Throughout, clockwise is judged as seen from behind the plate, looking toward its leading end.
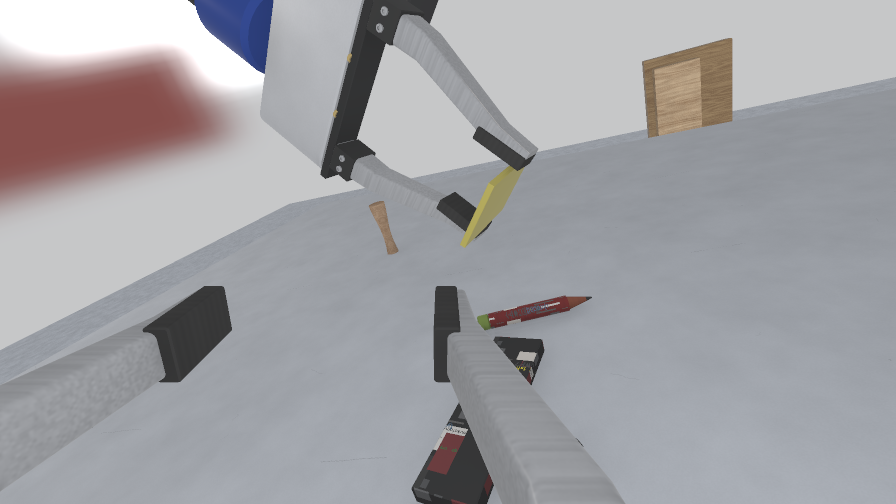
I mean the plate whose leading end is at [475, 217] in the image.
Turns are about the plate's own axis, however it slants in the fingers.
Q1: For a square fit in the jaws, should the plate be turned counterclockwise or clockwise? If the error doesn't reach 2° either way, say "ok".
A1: counterclockwise
